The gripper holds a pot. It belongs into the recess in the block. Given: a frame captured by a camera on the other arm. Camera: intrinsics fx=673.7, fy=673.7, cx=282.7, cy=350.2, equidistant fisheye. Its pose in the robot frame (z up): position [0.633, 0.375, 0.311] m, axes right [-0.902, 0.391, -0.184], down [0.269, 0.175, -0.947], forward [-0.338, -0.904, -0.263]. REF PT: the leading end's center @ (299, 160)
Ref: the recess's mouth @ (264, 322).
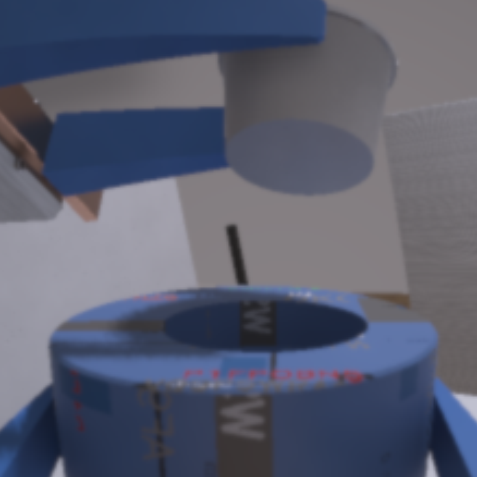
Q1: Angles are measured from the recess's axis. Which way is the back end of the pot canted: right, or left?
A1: It's canted right.
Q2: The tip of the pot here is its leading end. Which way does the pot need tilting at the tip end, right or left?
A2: Right
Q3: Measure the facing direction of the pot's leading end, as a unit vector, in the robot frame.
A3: [0.42, 0.37, -0.83]
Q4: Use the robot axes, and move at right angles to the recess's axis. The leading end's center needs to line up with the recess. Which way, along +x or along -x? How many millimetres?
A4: 14.1 mm +x
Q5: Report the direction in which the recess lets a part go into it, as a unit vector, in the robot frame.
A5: [0.16, -0.09, -0.98]
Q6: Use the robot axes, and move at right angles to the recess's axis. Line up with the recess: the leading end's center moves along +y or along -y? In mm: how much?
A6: 12.1 mm +y
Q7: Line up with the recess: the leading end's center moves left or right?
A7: Left
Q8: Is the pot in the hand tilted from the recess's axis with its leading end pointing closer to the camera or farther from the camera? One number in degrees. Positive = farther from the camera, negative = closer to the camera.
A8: -31
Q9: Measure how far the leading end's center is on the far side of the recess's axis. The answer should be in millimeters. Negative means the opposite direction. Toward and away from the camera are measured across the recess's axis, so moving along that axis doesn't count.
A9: +16.7
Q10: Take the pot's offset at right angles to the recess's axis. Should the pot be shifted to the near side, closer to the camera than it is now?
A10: Yes
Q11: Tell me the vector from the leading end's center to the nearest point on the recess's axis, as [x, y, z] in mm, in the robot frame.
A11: [14.1, 12.1, 1.1]
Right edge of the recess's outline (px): (367, 322)
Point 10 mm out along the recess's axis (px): (264, 279)
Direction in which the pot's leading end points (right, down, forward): [-0.08, 0.96, -0.25]
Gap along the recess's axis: 36.3 mm
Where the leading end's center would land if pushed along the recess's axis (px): (298, 305)
